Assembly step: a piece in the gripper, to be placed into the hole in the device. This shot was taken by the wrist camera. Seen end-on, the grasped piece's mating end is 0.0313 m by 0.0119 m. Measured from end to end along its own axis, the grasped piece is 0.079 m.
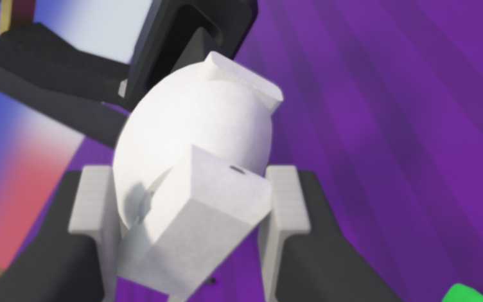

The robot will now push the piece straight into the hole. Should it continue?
No. Tilt the piece's back end 6° to the far side, pivoting on its tip. Twist it 7° counterclockwise, as seen from its back end. Shift the piece 2 mm left. Then slide it straight in.

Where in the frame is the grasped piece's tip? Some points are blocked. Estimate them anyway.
(190, 67)

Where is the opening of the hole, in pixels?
(183, 59)

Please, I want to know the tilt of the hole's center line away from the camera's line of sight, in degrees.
32°

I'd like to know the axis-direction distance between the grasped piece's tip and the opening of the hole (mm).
4 mm

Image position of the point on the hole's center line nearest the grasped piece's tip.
(183, 66)

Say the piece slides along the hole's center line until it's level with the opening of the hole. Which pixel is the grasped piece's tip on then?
(190, 60)
